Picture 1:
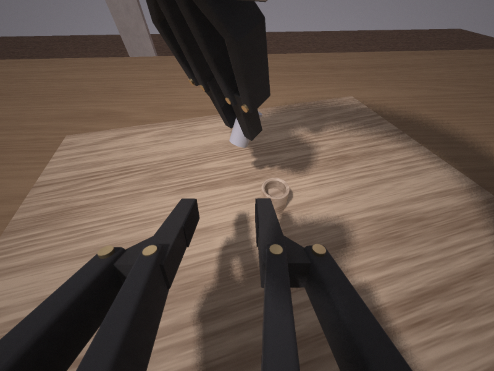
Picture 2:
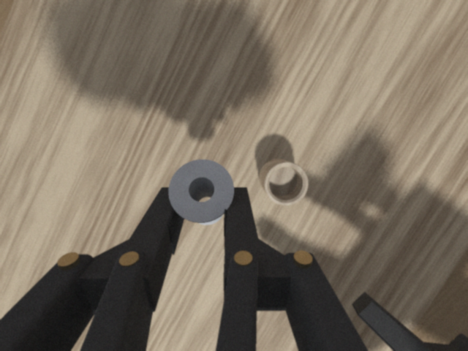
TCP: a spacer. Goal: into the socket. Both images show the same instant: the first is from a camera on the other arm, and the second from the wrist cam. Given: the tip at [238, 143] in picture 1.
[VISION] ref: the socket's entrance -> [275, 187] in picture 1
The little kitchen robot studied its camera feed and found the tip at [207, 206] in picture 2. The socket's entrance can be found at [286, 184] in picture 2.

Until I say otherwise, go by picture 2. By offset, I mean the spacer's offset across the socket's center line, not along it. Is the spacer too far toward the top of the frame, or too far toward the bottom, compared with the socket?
Too far toward the bottom
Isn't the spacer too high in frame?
No
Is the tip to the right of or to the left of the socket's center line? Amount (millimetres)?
Left, 43.9 mm
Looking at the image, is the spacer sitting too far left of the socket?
Yes
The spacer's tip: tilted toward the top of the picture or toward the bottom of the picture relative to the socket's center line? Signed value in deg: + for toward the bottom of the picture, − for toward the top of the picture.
27
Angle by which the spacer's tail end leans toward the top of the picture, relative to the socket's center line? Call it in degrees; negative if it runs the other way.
27
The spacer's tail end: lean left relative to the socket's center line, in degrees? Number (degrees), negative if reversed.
-1
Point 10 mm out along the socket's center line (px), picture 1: [276, 180]
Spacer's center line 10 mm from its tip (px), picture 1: [241, 132]
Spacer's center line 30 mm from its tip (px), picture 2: [201, 189]
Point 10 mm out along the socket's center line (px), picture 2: [290, 187]
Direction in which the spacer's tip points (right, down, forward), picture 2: [-0.05, 0.33, 0.94]
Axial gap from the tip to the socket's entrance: 29.0 mm
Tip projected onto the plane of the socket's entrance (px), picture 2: [211, 193]
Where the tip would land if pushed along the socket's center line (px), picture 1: [239, 166]
